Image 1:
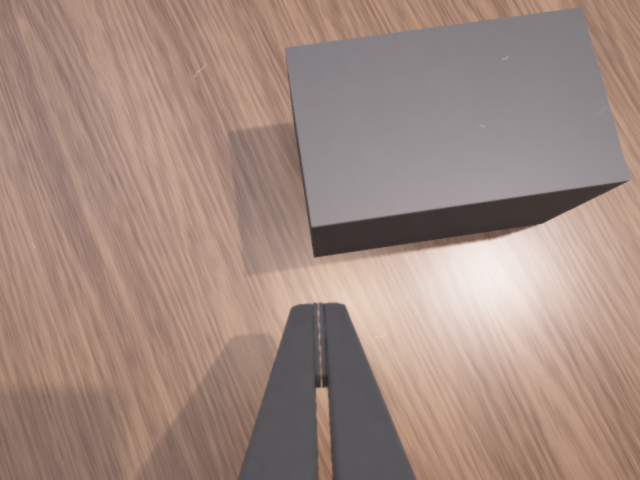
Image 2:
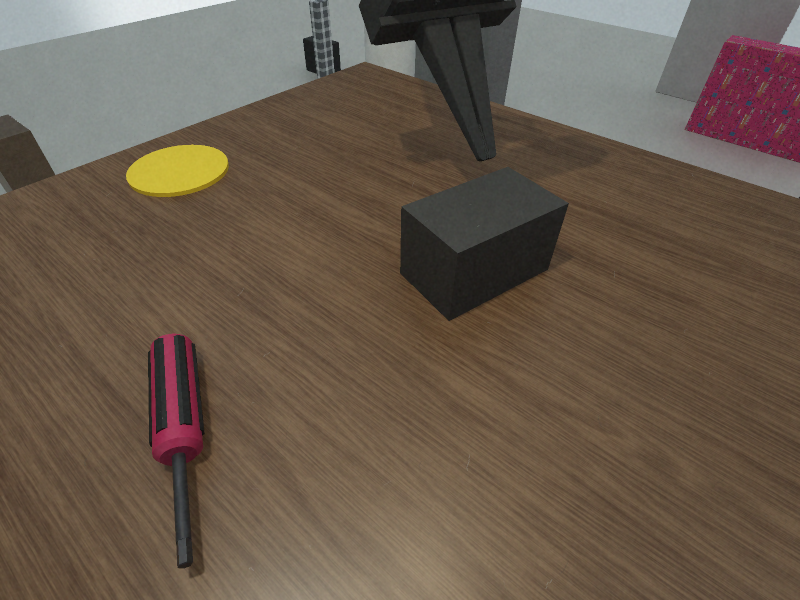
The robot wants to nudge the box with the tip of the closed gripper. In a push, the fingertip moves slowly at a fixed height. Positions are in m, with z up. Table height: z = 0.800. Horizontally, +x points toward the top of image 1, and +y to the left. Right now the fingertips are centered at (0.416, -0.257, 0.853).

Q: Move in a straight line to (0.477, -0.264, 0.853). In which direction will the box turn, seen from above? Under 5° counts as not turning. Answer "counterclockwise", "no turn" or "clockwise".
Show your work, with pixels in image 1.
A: The push goes from (318, 308) to (340, 110).
In image 1, it goes mostly up.
The center of mass is at (431, 147). Projected to the push's height, it's at (448, 119).
The push's line passes left of the center of mass.
Pushing up, left of the center of mass, turns it clockwise.
Answer: clockwise

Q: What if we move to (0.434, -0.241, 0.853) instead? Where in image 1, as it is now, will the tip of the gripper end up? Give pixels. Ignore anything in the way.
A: (265, 246)

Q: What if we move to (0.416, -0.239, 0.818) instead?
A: (268, 313)

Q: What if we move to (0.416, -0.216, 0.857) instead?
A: (169, 307)

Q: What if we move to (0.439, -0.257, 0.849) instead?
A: (318, 233)
